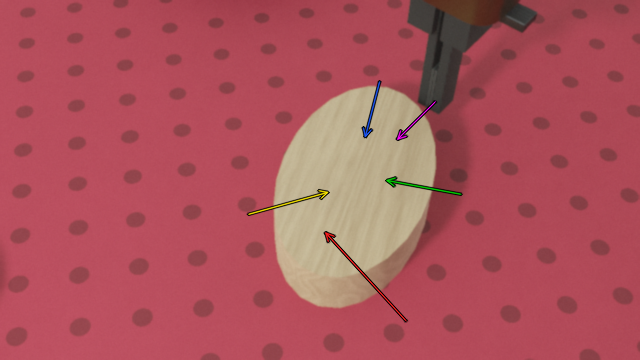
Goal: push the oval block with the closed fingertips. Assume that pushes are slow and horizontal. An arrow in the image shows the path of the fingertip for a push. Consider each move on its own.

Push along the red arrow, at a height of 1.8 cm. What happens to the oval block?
It slides, and turns clockwise by about 20° (seen from above).

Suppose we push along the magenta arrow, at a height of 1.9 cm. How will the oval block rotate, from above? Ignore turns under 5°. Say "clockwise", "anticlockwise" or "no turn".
no turn

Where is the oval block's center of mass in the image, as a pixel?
[355, 190]

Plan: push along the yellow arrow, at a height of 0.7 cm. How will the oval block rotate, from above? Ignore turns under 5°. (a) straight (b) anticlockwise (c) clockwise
c
